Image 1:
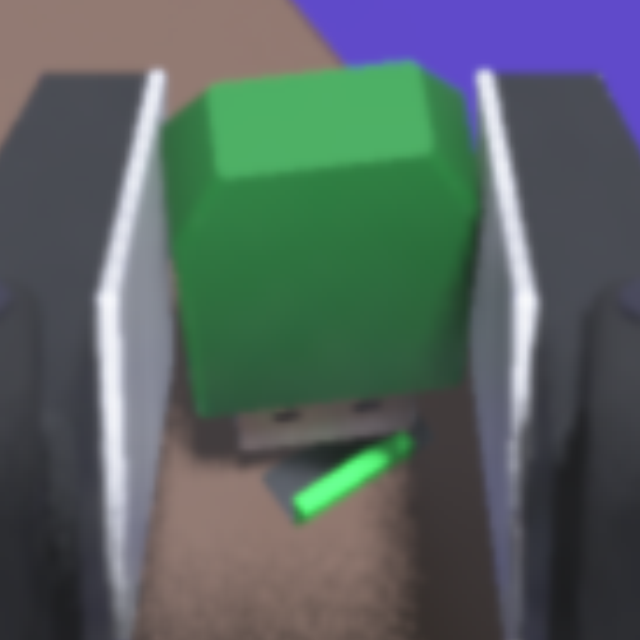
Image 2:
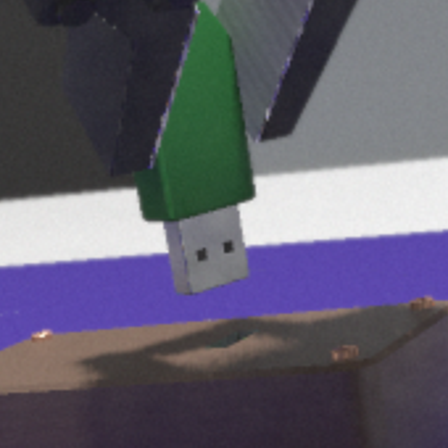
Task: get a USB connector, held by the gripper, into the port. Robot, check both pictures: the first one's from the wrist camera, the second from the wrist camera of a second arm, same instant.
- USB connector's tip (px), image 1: [323, 411]
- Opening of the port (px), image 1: [348, 457]
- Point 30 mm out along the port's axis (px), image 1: [361, 270]
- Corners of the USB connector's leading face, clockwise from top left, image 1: [233, 391], [405, 370], [414, 430], [240, 452]
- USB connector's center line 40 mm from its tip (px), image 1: [319, 139]
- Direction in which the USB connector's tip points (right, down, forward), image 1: [0.00, 0.46, 0.89]
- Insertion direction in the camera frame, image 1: [-0.02, 0.50, 0.87]
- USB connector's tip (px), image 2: [213, 285]
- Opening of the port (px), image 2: [232, 339]
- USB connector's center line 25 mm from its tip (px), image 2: [185, 126]
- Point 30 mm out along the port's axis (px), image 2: [200, 151]
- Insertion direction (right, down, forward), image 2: [0.17, 0.93, 0.31]
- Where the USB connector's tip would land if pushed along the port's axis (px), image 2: [223, 342]
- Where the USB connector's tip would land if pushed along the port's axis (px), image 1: [321, 462]
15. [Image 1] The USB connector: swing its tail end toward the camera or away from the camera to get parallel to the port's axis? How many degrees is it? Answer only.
Away, 2 degrees
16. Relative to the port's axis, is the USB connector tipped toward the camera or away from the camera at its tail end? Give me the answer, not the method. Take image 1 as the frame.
Toward
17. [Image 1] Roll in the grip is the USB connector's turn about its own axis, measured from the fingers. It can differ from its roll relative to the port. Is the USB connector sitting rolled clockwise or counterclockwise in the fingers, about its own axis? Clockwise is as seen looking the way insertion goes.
Counterclockwise
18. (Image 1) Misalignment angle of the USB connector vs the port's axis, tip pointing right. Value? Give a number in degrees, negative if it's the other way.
1
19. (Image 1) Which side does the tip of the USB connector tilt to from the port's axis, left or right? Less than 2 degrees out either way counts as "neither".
neither
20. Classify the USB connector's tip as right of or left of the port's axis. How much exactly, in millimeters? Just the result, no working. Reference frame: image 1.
Left, 1.9 mm
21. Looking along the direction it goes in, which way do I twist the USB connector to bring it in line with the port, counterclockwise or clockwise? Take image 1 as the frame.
Twist it 27° counterclockwise.
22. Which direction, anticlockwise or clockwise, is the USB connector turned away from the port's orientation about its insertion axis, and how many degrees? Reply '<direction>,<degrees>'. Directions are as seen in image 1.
clockwise,27
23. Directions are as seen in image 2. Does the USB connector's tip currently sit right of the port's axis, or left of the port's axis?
Left
